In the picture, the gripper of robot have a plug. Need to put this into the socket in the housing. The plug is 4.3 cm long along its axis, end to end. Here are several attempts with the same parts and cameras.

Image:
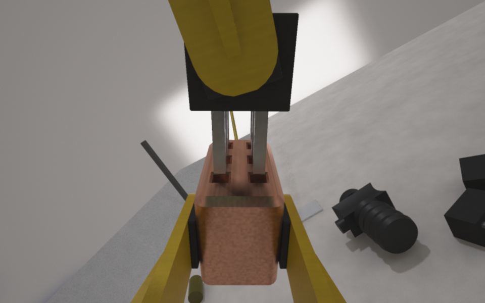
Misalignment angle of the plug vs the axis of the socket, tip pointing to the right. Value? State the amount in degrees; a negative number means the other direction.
0
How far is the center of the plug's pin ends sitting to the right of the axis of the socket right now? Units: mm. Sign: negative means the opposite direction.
0.0
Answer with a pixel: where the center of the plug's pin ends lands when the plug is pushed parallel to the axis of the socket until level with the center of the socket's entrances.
[239, 159]

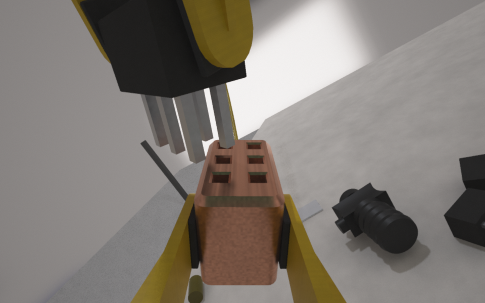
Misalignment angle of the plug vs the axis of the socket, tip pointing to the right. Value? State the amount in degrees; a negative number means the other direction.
8
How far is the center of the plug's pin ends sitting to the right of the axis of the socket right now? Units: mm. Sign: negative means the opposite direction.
-16.2
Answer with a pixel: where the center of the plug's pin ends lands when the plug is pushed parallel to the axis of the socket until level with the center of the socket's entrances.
[194, 158]

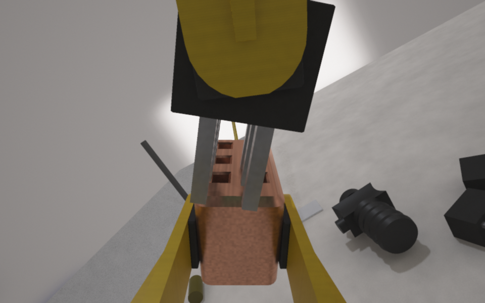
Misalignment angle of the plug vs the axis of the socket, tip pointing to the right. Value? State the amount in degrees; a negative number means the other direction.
-9
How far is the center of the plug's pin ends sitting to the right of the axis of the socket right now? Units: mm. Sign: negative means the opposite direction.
-4.3
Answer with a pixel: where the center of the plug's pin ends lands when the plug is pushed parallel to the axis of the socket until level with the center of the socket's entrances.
[226, 189]

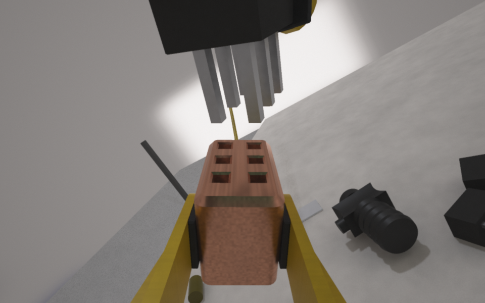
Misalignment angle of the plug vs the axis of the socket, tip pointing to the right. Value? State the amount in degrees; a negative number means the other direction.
10
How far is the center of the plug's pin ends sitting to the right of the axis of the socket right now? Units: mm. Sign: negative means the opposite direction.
3.6
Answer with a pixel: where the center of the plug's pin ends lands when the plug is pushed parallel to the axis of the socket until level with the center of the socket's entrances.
[249, 158]

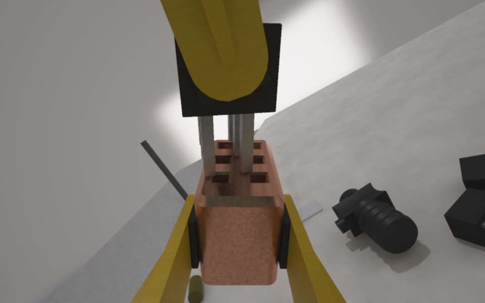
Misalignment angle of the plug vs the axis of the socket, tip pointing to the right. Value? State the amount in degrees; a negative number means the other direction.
0
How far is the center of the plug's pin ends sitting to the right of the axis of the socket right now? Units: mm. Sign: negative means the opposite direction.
-6.1
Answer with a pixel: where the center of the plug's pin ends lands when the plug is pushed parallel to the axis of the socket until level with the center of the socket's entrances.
[222, 156]
